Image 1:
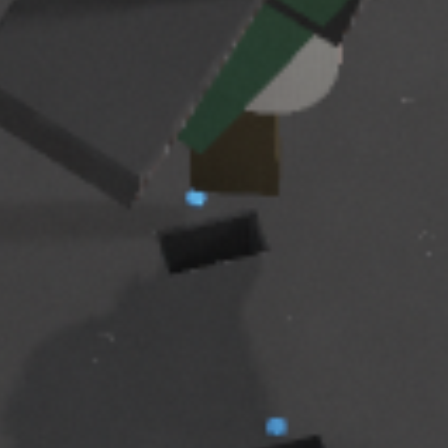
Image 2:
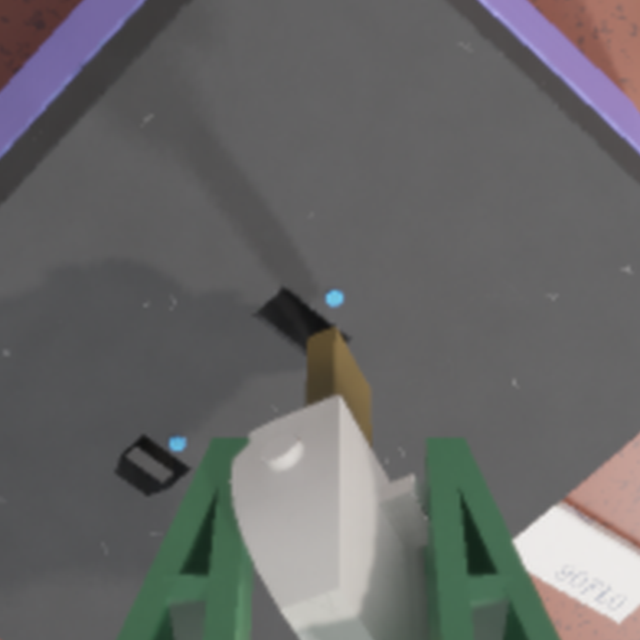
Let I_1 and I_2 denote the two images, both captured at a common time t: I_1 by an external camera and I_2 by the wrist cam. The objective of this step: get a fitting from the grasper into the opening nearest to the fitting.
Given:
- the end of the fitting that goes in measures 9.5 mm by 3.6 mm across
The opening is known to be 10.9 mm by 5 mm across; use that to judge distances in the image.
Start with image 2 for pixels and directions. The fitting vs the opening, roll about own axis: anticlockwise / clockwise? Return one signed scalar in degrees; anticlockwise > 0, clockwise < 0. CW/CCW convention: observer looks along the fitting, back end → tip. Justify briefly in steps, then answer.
Across its tip, its midline runs from (326, 366) to (352, 355)
Matched to the opening, that would run from (329, 370) to (349, 352)
So it's rolled about 21° clockwise
Answer: -21
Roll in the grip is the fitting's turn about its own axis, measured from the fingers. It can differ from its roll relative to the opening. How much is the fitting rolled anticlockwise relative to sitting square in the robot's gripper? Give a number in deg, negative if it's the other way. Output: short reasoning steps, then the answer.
Across its tip, its midline runs from (326, 366) to (352, 355)
Square in the fingers, that would run from (324, 361) to (353, 361)
So it's rolled about 26° anticlockwise
Answer: 26
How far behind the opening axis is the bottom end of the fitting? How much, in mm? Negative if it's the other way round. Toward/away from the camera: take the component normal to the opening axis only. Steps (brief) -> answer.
Image 2: tip at (339, 361), opening at (302, 326)
Image 1: tip at (236, 180), opening at (211, 241)
Let g be the gap along the axis, d the offset away from image 2's camera, and s the offset to the right in image 2
s ≈ 4.0 mm
In image 2 it looks 4.5 mm out along the axis: 0.5 g + 0.86 d - 0.02 s = 4.5
In image 1 it looks 6.7 mm out along the axis: 0.54 g - 0.33 d + 0.78 s = 6.7
Solving: g = 7.3 mm, d = 1.1 mm
Answer: 1.1
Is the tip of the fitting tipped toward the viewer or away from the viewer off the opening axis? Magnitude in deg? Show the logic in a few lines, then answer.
If it were straight, the fitting would be seen about 32° from end-on
It's seen about 30° from end-on
Its back end leans 32 - 30 = 2° toward the viewer, so its tip points away from the viewer
Answer: 2° away
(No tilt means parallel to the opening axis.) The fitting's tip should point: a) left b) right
a
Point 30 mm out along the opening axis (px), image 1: (217, 86)
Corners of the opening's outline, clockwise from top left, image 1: (157, 234), (251, 211), (265, 249), (170, 272)
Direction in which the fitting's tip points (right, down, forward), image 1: [0.07, 0.63, 0.78]
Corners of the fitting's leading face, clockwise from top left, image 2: (309, 337), (335, 326), (368, 384), (342, 395)
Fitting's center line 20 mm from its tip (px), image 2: (339, 454)
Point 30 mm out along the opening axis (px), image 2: (313, 468)
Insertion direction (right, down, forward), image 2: [-0.07, -0.30, 0.95]
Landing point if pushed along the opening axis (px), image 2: (335, 330)
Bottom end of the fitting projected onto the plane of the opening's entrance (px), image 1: (234, 217)
